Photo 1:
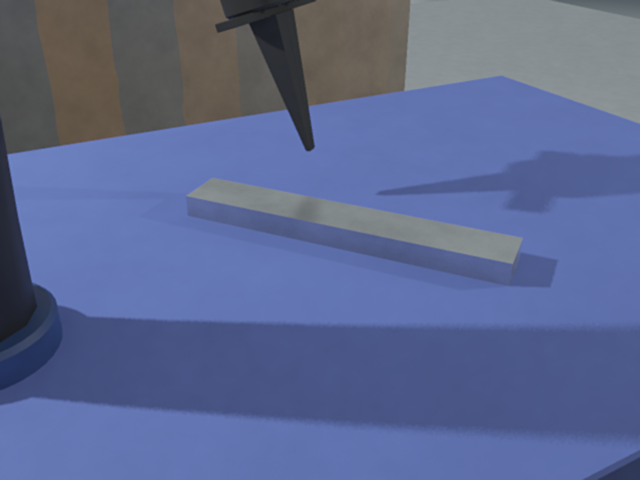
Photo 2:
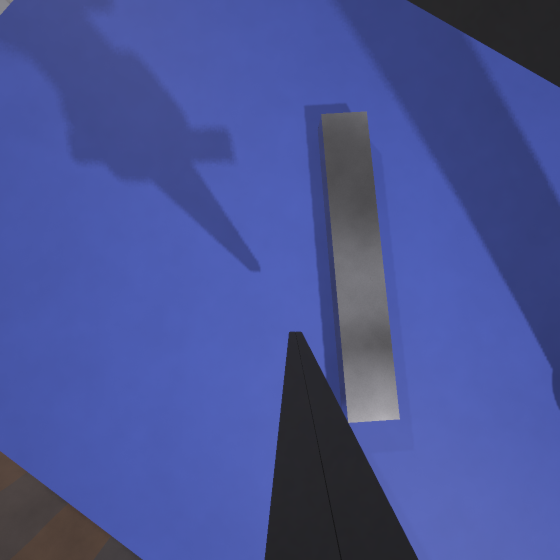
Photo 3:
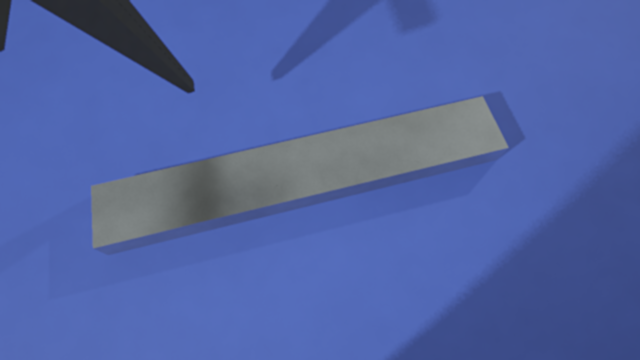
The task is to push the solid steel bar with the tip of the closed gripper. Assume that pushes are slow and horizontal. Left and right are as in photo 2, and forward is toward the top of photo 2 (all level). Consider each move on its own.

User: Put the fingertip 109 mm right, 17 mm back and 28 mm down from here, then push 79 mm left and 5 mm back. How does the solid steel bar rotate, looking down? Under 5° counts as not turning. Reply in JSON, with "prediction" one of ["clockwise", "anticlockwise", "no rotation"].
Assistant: {"prediction": "clockwise"}

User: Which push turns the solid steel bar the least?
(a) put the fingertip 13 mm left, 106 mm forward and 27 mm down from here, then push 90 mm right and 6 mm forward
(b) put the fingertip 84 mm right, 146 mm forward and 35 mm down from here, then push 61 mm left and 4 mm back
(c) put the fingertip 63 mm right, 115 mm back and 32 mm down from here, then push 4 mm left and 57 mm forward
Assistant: (c)

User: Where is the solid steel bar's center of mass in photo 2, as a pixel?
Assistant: [354, 259]
